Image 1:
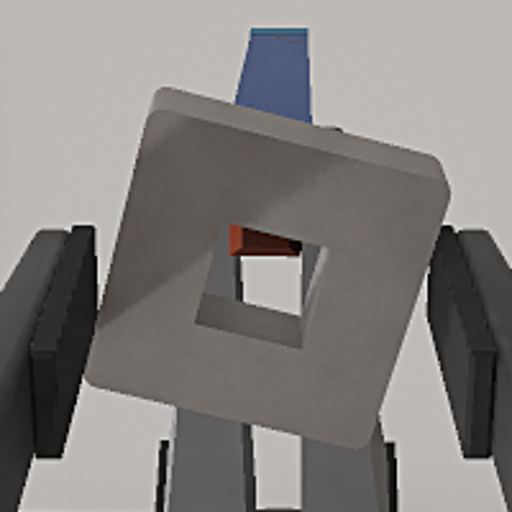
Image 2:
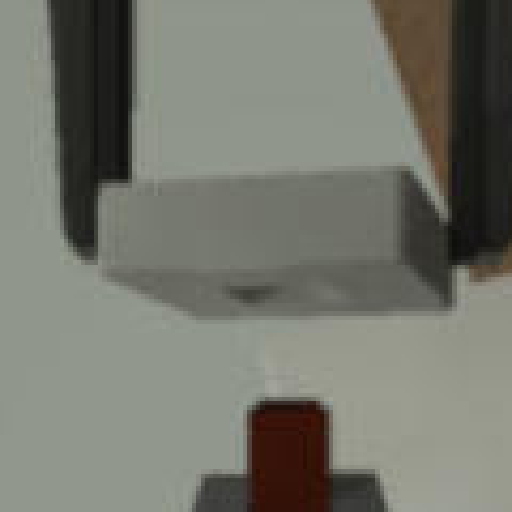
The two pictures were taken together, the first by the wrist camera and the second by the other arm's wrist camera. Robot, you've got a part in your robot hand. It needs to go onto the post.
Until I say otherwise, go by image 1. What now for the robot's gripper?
Swing the part's rear end 5° closer to the camera, pivoting on its leading end. Roll it 15° counterclockwise, as seen from its rear end. Then guide it straight on.
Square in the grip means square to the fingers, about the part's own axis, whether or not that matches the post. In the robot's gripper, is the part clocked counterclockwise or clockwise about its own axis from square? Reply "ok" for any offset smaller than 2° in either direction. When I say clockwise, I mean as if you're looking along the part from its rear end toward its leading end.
clockwise
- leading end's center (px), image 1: (262, 255)
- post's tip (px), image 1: (265, 224)
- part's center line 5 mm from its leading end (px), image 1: (262, 272)
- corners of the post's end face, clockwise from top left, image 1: (241, 201), (288, 202), (288, 247), (241, 247)
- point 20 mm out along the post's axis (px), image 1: (260, 274)
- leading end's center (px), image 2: (288, 295)
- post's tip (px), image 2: (289, 403)
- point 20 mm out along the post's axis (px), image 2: (287, 223)
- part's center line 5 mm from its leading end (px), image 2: (288, 249)
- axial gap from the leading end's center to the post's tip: 11.9 mm
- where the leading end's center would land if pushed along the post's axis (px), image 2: (289, 402)
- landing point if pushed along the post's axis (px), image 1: (265, 227)
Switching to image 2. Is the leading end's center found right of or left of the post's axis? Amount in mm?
0.0 mm
